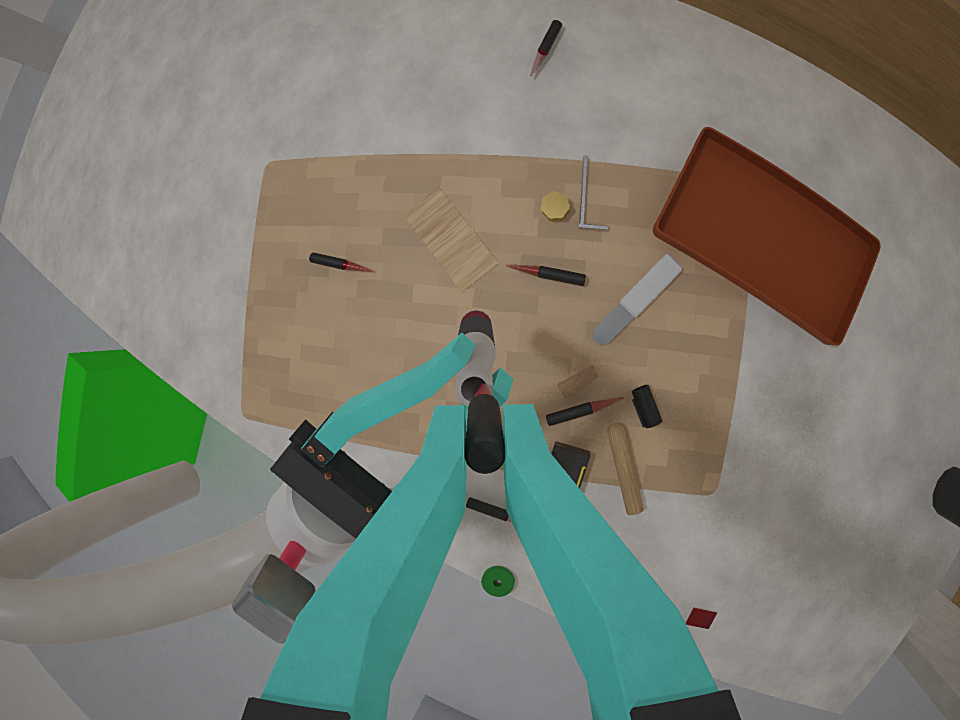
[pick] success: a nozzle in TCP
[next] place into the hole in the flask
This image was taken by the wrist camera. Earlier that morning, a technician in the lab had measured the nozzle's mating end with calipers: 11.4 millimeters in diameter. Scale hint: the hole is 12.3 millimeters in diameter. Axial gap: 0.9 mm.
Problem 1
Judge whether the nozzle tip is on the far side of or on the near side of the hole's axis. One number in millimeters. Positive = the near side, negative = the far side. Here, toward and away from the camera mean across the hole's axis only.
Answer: 2.0
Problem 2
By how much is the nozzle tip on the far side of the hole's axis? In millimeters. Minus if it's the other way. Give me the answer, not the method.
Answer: -2.0
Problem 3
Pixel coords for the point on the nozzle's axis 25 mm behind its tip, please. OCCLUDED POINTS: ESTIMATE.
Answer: [483, 401]
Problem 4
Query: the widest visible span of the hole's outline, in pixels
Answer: 27 px
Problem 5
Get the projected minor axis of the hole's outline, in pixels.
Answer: 25 px
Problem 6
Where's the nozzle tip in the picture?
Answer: [483, 385]
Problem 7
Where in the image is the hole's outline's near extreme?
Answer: [474, 376]
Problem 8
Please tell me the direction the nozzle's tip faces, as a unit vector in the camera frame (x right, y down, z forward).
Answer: [0.00, -0.21, 0.98]
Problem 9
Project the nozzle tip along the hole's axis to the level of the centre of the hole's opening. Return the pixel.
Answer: [483, 385]
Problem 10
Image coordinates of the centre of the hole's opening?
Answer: [474, 389]
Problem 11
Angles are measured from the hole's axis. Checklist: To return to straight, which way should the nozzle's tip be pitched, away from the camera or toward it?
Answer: The tip should be pitched 2.5° toward the camera.
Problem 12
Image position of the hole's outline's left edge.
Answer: [460, 389]
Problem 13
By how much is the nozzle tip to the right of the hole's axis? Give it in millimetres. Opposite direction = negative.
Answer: 4.2
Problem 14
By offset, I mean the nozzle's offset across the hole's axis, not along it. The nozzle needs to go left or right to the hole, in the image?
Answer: Left
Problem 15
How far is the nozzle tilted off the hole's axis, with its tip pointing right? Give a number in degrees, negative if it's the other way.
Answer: 0.2
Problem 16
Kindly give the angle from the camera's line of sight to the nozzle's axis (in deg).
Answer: 15.2 degrees
